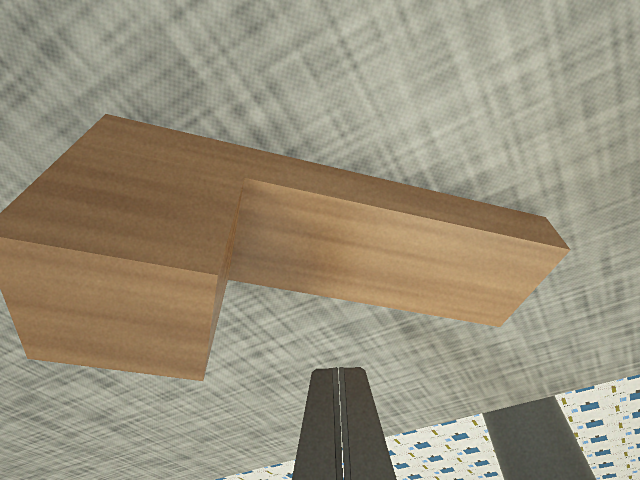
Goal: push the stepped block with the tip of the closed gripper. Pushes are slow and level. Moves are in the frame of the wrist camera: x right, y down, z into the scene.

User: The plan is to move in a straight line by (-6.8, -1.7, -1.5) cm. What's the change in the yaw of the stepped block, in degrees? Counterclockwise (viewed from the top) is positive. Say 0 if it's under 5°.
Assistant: 0

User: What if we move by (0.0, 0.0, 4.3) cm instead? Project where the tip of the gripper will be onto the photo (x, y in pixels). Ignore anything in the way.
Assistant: (333, 338)

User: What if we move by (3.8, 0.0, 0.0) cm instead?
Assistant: (461, 373)
